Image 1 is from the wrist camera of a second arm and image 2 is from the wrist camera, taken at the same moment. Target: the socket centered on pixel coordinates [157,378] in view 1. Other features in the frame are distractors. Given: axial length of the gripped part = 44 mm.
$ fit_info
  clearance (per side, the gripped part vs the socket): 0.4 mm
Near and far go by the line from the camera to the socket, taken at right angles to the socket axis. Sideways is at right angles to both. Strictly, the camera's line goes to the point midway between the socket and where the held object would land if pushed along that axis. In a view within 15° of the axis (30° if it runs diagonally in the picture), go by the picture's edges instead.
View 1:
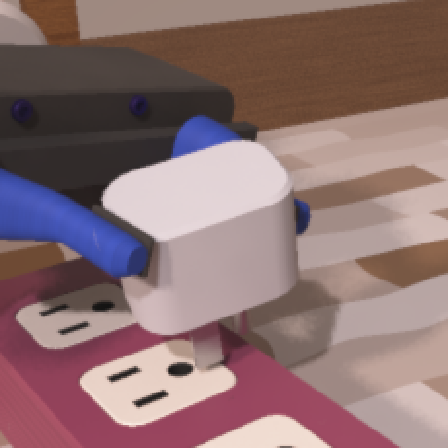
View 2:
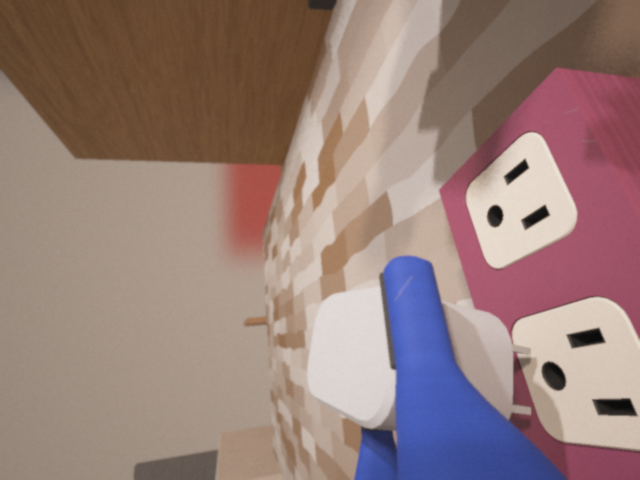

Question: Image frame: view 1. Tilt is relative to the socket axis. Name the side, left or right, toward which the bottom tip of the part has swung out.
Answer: right
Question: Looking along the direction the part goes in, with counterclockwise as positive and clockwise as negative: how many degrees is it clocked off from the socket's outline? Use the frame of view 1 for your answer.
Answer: -11.8°
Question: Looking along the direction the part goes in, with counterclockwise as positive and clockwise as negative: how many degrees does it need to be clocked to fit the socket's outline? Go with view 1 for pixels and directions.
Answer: 11.8°
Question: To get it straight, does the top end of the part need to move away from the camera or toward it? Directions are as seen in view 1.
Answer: Away
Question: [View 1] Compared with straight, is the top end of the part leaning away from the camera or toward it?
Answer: Toward
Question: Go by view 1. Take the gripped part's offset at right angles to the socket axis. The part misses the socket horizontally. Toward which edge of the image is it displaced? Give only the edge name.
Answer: right
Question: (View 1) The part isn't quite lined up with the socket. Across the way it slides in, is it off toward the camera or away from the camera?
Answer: away
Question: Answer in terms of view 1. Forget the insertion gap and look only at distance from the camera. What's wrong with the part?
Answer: Too far from the camera.
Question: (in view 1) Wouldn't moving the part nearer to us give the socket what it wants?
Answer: Yes
